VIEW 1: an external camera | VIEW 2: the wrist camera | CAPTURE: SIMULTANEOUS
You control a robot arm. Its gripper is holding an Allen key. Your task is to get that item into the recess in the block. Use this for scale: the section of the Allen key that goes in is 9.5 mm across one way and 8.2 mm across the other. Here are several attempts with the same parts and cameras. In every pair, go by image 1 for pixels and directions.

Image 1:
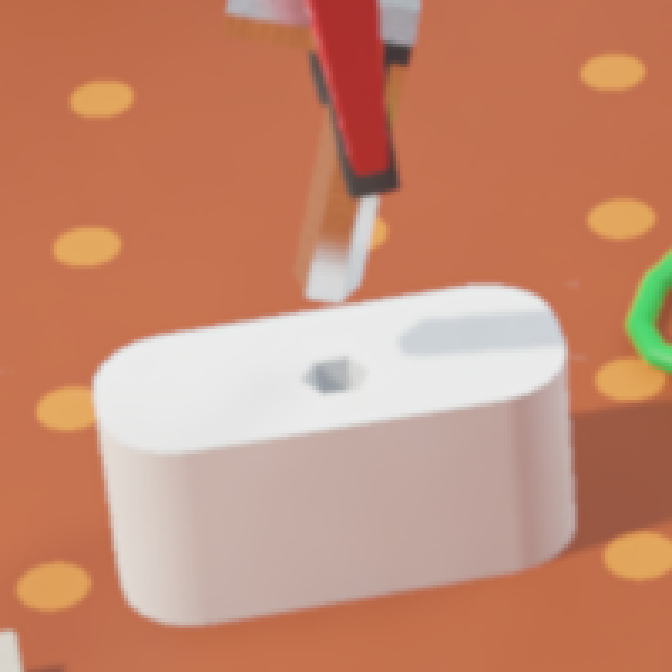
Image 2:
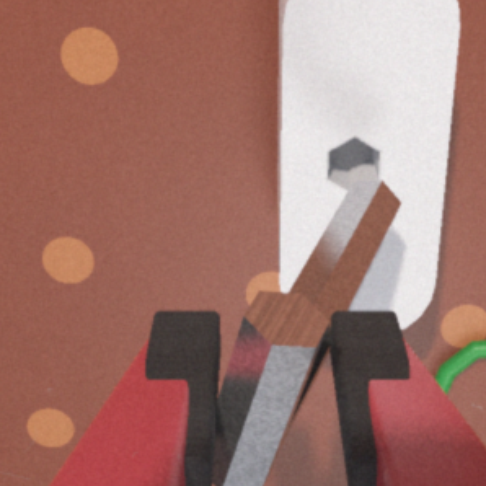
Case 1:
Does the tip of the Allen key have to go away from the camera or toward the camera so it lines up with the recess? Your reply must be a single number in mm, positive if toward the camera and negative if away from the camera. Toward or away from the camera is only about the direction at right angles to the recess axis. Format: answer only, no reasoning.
2
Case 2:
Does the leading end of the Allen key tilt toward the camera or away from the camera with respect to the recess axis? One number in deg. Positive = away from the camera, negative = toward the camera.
19

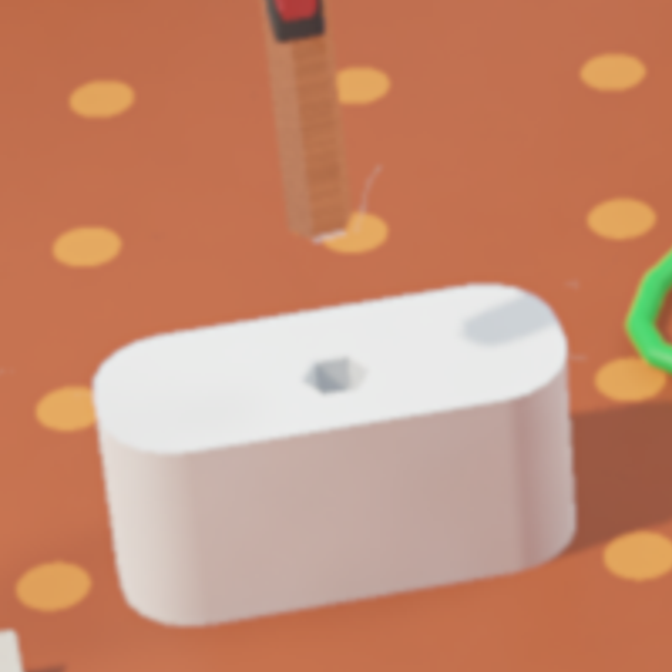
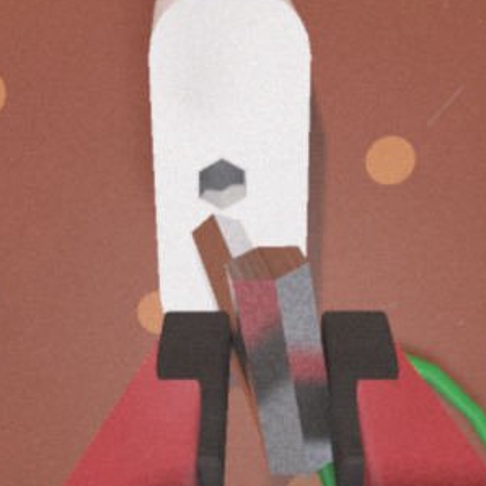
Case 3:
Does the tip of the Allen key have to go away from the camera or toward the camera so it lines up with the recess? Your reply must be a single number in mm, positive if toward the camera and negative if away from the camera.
-2
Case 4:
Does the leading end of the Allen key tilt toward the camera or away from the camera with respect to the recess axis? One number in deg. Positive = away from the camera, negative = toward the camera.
-7

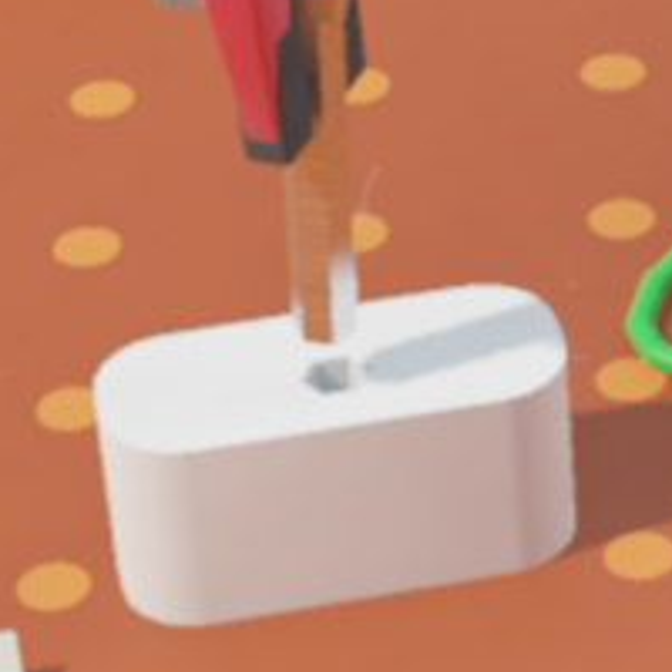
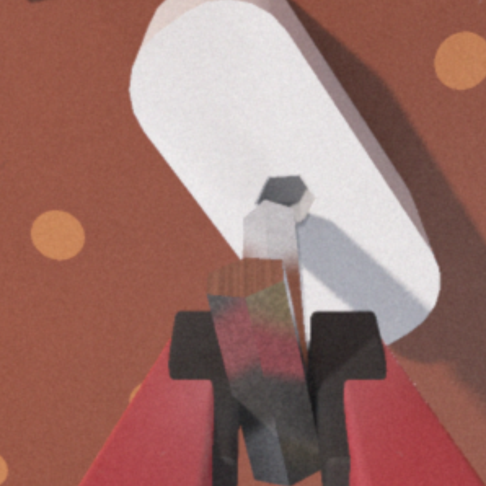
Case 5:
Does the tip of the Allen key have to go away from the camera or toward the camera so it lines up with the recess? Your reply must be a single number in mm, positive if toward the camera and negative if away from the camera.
-3
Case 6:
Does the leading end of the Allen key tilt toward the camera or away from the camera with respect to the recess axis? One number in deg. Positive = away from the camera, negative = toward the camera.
1
